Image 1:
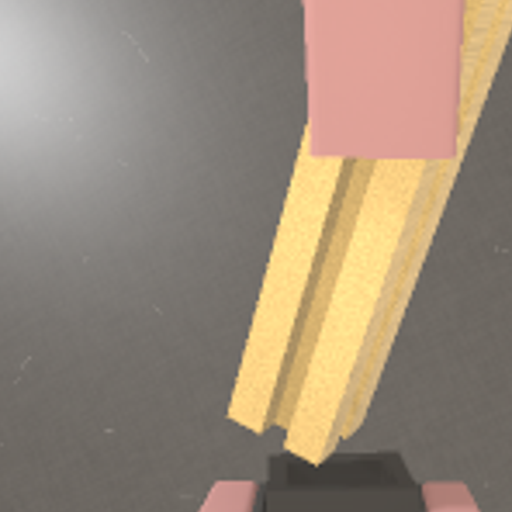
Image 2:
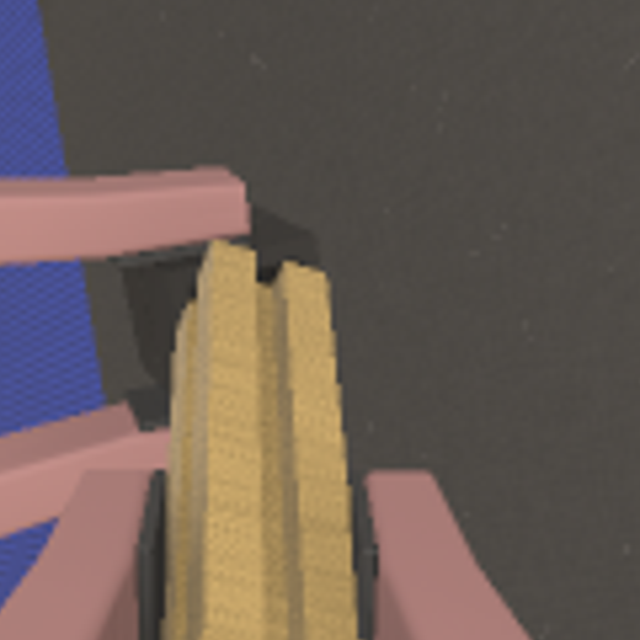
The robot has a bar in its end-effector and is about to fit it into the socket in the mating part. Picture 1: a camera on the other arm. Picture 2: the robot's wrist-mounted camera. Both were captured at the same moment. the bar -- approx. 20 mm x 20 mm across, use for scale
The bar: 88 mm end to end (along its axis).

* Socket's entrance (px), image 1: (337, 470)
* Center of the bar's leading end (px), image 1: (296, 420)
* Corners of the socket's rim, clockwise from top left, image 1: (287, 458), (382, 456), (394, 483), (288, 485)
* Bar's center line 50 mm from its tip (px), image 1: (377, 173)
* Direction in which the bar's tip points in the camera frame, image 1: [-0.28, 0.78, 0.56]
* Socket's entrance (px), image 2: (255, 329)
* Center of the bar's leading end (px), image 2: (249, 304)
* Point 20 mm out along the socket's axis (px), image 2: (294, 357)
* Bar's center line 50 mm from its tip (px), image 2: (253, 497)
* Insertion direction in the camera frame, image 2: [-0.30, -0.30, 0.91]
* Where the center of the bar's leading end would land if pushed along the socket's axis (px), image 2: (229, 290)
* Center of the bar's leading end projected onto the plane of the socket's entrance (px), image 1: (297, 475)

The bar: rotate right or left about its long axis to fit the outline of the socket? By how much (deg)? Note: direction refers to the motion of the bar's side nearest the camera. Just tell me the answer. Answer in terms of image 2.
Left, 27°

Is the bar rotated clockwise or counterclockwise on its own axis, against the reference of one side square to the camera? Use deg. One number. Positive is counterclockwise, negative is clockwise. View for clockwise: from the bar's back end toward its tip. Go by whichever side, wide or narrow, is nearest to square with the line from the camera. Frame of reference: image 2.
-21

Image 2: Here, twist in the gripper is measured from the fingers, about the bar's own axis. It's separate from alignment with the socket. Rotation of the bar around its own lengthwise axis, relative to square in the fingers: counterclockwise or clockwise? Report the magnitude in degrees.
Clockwise, 19°

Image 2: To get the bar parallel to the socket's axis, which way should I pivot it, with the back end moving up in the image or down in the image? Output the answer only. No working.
Up

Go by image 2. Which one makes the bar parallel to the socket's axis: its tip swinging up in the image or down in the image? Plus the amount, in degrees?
Down, 20°

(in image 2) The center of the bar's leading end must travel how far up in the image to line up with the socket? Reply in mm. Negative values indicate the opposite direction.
-7.5

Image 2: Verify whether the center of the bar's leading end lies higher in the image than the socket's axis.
Yes

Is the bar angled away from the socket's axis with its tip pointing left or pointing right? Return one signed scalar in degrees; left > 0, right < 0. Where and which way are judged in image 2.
-17

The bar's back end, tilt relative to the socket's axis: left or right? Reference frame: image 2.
Left

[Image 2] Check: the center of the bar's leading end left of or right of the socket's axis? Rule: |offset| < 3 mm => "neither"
Left

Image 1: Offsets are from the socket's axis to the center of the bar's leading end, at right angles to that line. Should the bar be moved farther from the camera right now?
Yes

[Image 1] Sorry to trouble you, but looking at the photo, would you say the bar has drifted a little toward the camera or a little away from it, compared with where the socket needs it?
toward
